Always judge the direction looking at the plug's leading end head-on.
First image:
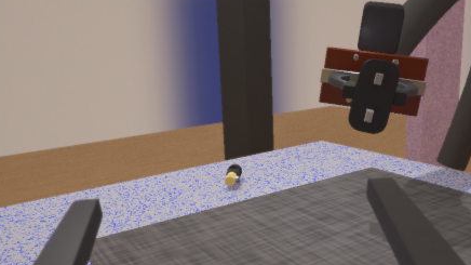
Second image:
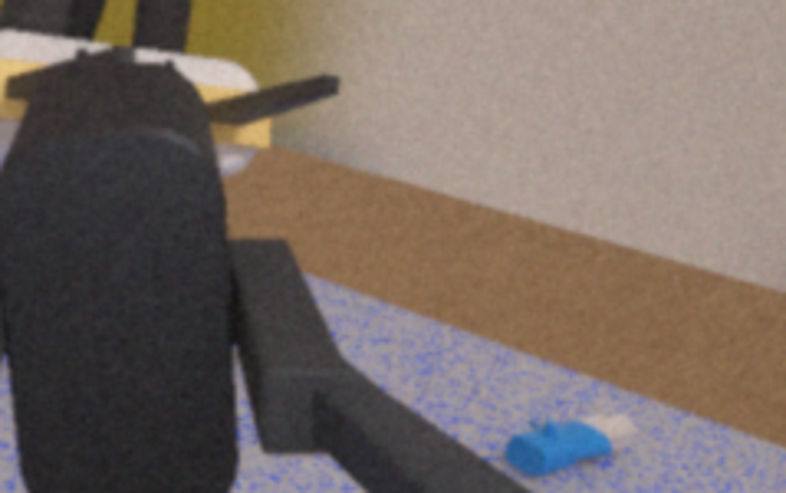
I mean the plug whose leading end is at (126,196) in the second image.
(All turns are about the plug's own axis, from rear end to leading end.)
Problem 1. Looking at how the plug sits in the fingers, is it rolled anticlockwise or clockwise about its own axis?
clockwise
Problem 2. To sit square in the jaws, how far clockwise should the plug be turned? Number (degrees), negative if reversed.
-4
